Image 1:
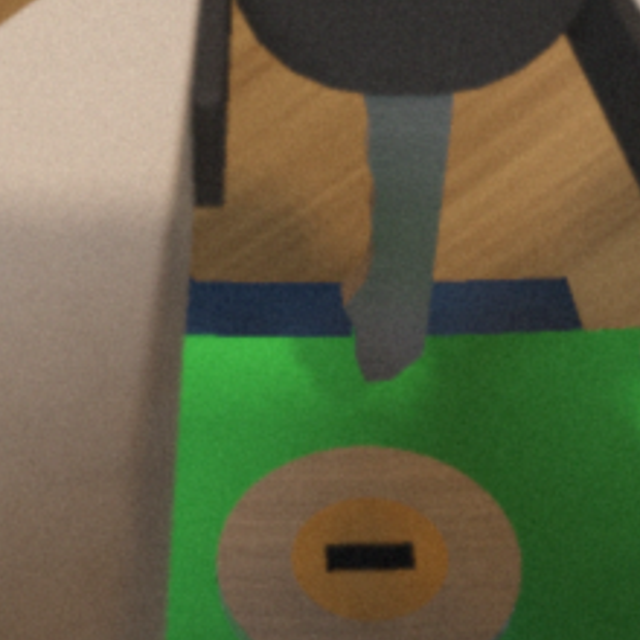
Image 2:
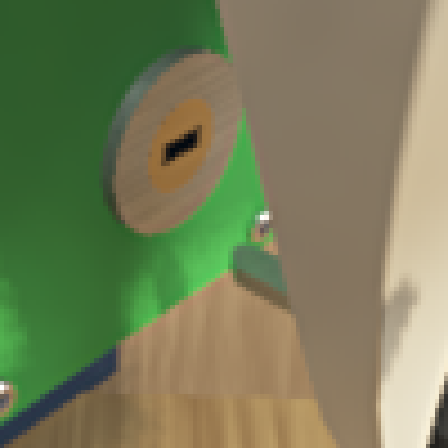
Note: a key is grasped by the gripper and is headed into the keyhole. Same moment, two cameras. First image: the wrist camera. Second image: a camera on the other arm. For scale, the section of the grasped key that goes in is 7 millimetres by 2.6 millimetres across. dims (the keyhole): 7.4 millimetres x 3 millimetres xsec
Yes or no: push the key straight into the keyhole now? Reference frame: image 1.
No. Shift the key 1.3 mm to the right and 11.9 mm nearer to the camera. Then guide it straight in.
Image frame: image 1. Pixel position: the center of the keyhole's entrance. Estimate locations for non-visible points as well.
[370, 557]
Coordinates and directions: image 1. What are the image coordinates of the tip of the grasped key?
[376, 370]
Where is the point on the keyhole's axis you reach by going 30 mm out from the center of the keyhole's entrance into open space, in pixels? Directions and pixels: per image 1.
[402, 289]
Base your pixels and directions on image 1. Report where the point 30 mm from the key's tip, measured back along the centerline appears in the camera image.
[404, 59]
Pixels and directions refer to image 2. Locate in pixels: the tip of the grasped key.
[235, 254]
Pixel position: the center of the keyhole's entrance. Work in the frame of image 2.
[181, 145]
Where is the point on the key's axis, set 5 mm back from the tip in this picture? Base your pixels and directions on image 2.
[265, 270]
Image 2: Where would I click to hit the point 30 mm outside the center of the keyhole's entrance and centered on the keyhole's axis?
[373, 238]
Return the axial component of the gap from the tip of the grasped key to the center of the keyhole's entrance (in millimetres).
10.5 mm
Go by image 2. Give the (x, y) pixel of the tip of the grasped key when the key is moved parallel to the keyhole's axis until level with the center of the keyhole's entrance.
[175, 223]
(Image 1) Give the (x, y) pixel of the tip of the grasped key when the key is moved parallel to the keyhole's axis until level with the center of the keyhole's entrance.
[367, 451]
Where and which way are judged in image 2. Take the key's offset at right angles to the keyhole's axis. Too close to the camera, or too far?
Too far.
